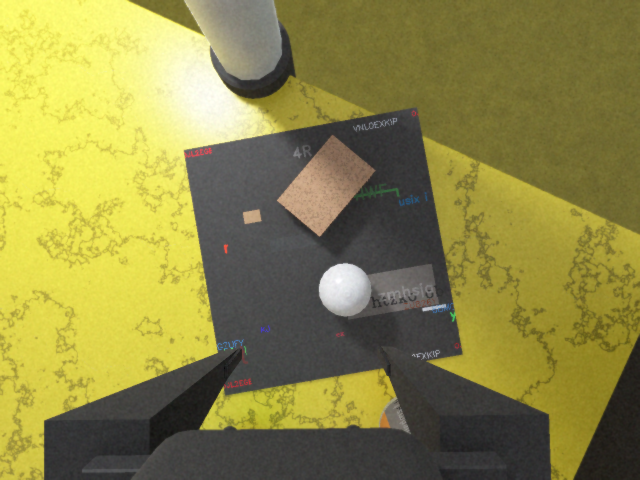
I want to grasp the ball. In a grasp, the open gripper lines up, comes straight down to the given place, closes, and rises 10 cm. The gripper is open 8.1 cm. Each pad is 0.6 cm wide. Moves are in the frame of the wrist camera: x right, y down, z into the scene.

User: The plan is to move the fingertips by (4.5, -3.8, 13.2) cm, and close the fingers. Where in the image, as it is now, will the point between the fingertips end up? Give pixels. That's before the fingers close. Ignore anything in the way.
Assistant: (356, 266)

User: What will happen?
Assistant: A finger catches its edge, and pushes it aside.
